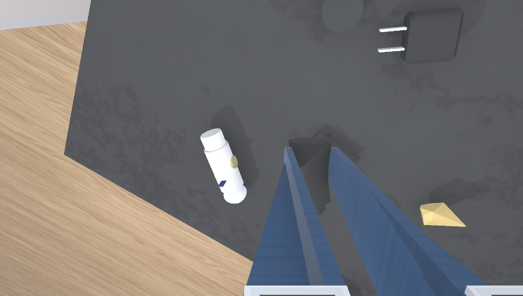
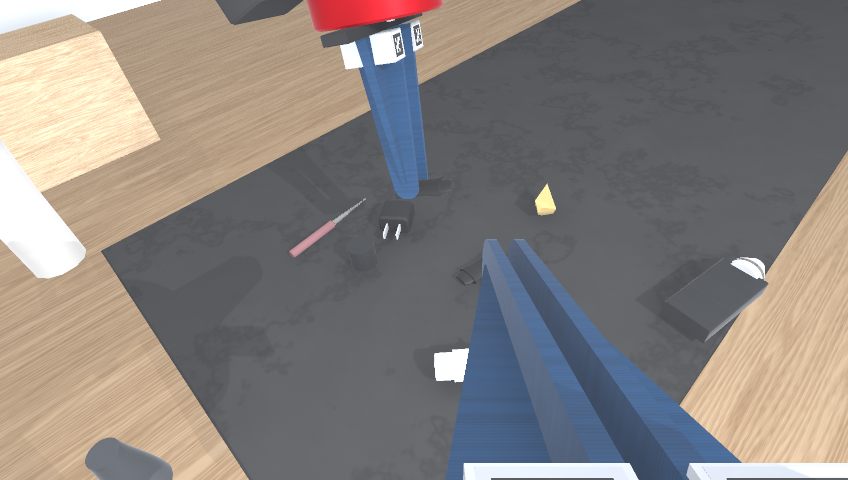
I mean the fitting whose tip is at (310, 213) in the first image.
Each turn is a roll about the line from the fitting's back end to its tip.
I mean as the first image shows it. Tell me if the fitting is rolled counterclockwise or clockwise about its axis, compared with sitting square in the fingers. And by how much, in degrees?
clockwise, 12.7°
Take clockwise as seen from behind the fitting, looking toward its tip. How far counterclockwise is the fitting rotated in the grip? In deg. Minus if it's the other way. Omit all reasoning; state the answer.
-12.7
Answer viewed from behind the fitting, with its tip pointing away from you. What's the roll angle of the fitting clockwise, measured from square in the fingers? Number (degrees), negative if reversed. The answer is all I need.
12.7
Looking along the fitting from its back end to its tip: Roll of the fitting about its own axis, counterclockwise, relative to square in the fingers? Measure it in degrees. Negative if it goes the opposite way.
-12.7
